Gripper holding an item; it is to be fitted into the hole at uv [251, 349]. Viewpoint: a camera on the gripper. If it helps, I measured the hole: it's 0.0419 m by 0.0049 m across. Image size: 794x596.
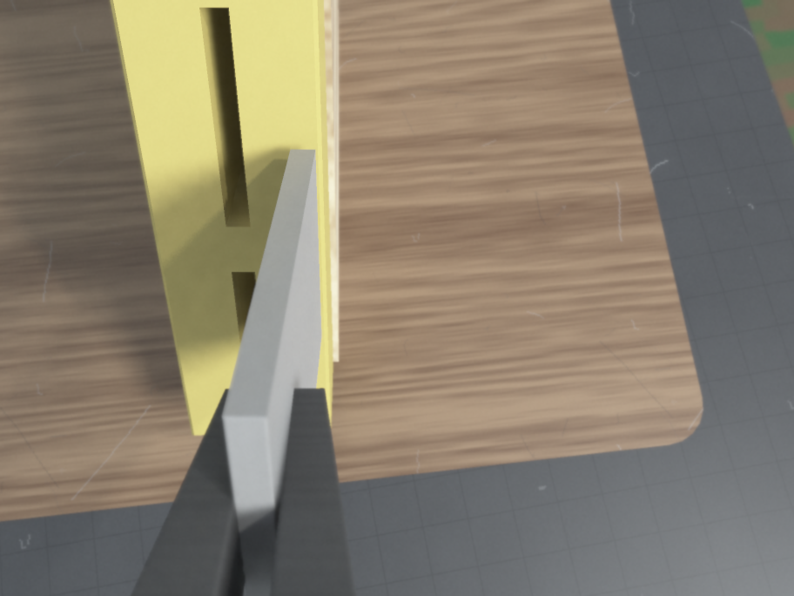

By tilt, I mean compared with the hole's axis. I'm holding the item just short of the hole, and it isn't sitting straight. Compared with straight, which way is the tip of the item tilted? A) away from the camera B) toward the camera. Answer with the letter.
A
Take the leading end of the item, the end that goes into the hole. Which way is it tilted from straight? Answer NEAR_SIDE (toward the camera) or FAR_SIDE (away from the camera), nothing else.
FAR_SIDE
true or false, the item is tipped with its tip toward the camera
false
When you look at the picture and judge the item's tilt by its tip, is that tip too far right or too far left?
The tip is too far right.
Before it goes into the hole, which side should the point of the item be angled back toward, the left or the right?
It should be angled back toward the left.
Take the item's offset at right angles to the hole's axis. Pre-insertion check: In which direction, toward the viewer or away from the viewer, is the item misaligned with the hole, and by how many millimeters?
Toward the viewer, 31.3 mm
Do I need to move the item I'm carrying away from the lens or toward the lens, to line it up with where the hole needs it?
I need to move it away from the lens.
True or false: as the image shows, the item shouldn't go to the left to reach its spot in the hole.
False
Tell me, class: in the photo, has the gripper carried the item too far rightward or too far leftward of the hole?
It has carried it too far rightward.
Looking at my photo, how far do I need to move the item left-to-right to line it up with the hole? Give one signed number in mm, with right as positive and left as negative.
-8.8 mm
